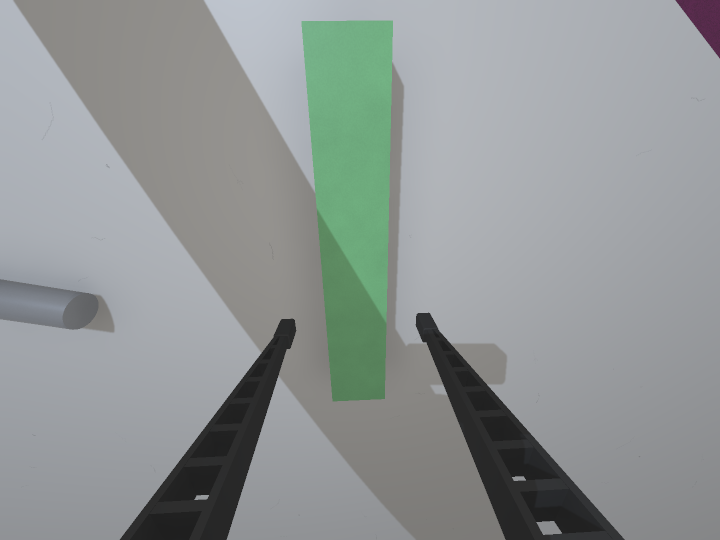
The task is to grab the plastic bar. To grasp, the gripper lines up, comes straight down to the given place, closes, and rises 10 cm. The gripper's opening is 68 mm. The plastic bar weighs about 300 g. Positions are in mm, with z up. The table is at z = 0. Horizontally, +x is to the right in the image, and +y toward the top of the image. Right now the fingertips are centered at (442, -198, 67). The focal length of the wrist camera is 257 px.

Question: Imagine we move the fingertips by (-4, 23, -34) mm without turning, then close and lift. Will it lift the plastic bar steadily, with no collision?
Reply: No

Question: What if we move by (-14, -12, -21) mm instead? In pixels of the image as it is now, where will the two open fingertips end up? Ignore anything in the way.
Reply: (282, 322) and (385, 318)

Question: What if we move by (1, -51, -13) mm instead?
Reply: (308, 377) and (407, 372)
